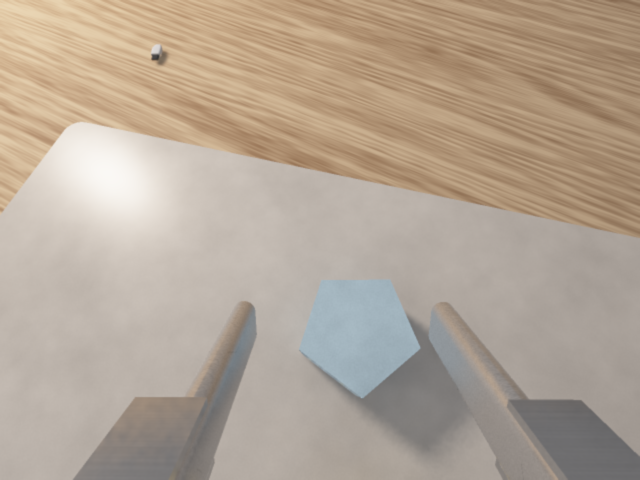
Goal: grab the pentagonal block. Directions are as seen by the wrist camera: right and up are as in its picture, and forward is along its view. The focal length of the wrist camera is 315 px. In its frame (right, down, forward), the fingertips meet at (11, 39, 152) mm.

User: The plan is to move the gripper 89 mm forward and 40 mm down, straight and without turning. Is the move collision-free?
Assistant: No.

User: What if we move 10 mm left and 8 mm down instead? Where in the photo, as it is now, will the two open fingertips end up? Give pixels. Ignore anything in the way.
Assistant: (236, 337) and (408, 338)

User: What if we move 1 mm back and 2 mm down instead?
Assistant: (256, 325) and (429, 326)

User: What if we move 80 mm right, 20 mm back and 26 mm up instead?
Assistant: (438, 271) and (637, 272)

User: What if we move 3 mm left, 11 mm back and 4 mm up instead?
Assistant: (245, 317) and (430, 318)

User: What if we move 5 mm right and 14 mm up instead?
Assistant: (267, 292) and (439, 293)

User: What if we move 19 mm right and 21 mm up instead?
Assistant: (296, 277) and (467, 278)

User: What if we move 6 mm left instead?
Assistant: (244, 320) and (416, 320)

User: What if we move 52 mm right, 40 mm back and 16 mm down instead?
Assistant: (380, 393) and (613, 394)
